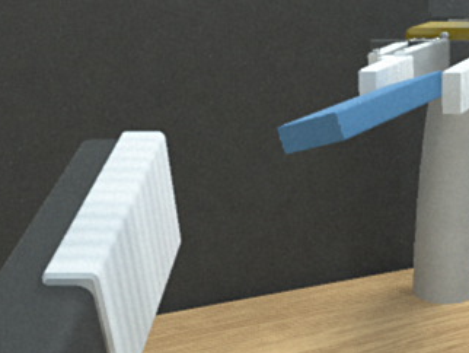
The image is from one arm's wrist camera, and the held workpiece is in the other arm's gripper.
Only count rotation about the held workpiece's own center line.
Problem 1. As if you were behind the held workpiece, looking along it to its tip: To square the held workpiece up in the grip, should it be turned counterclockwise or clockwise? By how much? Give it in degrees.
counterclockwise, 17.0 degrees

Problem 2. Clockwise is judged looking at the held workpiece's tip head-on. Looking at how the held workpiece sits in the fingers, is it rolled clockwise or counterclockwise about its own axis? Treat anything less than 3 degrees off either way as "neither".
counterclockwise

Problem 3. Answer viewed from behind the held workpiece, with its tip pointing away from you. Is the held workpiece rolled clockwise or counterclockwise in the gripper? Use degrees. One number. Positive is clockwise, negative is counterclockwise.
+17.0
